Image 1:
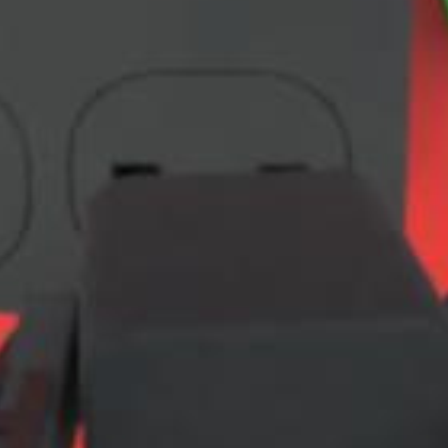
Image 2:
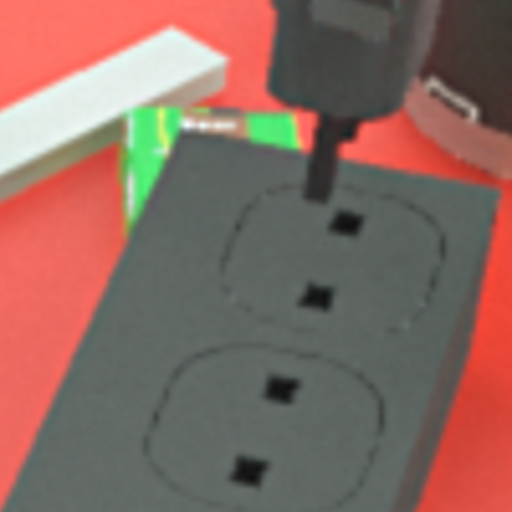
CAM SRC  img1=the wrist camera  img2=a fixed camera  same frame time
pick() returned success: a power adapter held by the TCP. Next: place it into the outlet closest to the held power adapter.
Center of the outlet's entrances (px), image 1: (209, 181)
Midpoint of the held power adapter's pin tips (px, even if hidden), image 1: (223, 202)
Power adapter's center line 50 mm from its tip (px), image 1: (265, 366)
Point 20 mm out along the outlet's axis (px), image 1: (205, 230)
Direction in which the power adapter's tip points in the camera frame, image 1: [-0.11, -0.23, 0.97]
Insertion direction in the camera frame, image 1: [0.00, -0.24, 0.97]
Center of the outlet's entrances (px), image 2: (332, 258)
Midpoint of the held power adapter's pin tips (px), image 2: (332, 164)
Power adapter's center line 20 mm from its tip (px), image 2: (350, 55)
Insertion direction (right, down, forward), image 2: [0.04, 0.75, 0.66]
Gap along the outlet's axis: 17 mm
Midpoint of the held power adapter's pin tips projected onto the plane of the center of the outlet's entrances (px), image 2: (319, 247)
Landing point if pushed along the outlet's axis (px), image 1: (225, 163)
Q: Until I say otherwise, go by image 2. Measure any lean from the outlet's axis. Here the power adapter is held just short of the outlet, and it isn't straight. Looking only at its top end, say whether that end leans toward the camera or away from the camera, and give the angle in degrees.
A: Away from the camera, 6°
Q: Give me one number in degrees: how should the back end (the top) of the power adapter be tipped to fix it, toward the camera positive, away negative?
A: +6°
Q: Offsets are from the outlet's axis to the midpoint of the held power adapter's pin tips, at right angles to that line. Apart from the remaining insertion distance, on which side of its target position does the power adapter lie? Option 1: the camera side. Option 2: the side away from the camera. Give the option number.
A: 2
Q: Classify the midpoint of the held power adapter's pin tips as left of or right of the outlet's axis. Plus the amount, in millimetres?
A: Left, 2 mm
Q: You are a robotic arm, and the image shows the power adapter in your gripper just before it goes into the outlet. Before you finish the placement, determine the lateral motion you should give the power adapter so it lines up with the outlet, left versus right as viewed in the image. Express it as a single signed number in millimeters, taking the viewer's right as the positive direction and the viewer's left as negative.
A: +2 mm
